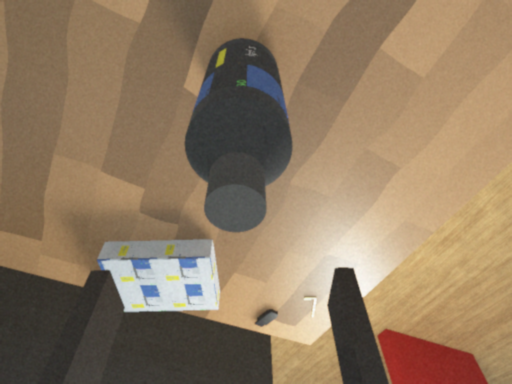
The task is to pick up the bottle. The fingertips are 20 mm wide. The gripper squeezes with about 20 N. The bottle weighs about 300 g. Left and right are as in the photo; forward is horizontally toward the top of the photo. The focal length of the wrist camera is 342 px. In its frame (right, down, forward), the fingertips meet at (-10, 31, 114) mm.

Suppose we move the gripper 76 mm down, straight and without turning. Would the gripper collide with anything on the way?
No

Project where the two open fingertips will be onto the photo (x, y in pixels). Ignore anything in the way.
(165, 162) and (302, 161)

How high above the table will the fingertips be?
146 mm
